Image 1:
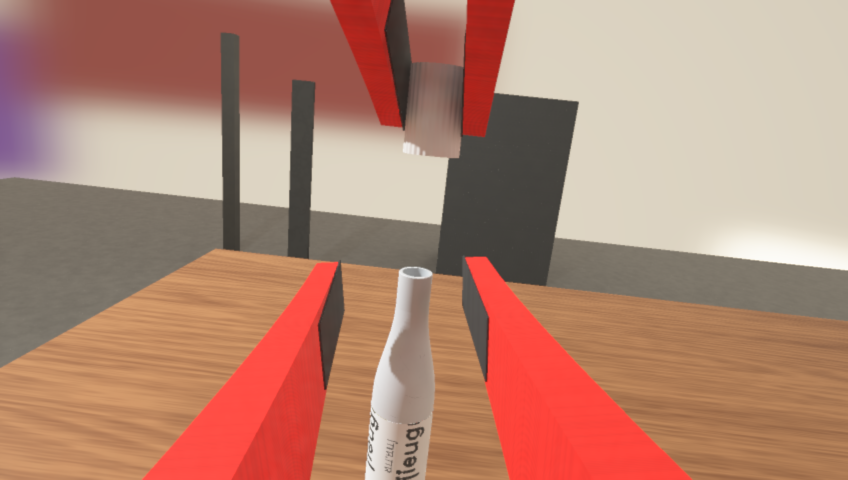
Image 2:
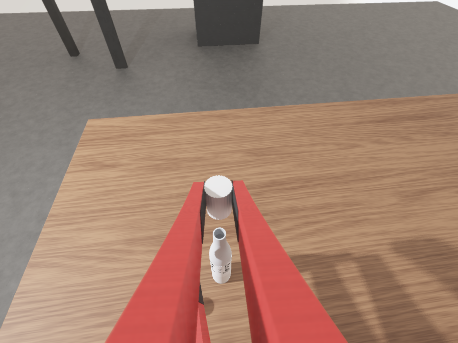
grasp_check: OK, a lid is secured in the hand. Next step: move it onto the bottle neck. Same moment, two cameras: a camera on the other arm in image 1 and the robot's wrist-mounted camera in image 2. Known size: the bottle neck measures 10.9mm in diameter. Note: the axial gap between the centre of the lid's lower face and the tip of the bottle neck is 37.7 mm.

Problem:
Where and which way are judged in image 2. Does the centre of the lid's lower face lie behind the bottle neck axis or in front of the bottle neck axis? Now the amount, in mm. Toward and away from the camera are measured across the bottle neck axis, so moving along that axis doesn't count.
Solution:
0.7 mm behind
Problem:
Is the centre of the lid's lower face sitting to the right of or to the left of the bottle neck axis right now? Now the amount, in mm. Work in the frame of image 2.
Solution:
0.8 mm right
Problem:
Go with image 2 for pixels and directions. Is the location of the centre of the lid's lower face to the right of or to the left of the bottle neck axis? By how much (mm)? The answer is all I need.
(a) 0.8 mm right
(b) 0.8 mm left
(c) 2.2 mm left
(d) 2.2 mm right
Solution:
a
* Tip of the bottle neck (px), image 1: (416, 272)
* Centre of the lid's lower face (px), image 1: (431, 154)
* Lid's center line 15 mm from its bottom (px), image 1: (436, 103)
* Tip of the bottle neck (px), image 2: (219, 233)
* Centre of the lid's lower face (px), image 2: (219, 208)
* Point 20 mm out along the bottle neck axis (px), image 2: (218, 222)
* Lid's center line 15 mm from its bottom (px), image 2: (218, 196)
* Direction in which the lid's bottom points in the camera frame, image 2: [0.00, 0.66, 0.75]
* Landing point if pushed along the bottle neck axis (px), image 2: (220, 232)
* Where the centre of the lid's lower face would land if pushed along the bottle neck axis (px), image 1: (418, 271)
